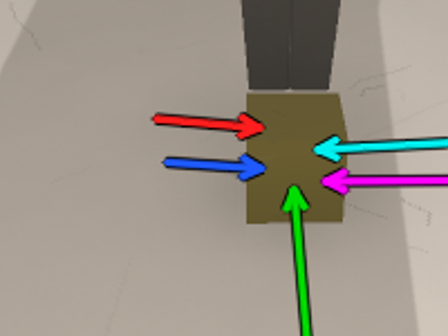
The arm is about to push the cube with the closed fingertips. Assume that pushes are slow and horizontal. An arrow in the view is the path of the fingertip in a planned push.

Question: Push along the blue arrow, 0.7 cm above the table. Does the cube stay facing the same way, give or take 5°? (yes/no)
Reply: yes
